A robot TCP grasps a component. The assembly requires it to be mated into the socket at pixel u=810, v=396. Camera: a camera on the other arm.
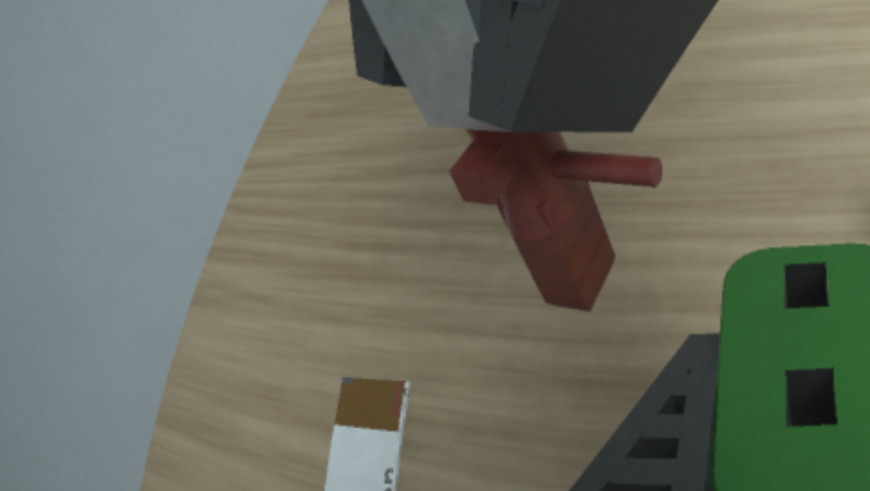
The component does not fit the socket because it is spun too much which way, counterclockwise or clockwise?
clockwise
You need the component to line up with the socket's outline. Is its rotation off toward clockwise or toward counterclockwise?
It's off toward clockwise.
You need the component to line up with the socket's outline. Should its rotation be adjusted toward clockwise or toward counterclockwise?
It should be adjusted toward counterclockwise.
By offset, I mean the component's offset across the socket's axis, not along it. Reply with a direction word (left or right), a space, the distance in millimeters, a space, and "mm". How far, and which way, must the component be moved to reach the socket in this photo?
right 21.4 mm
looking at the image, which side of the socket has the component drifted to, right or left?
left
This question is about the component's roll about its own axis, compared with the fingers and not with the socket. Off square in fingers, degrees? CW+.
-15°
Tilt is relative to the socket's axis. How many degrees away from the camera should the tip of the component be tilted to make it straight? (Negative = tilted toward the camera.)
-2°
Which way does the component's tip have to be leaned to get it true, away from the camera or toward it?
Toward
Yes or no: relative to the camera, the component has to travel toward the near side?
Yes
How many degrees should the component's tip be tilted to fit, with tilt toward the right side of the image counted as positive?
-3°
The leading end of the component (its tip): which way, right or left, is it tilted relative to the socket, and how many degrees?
Right, 3°
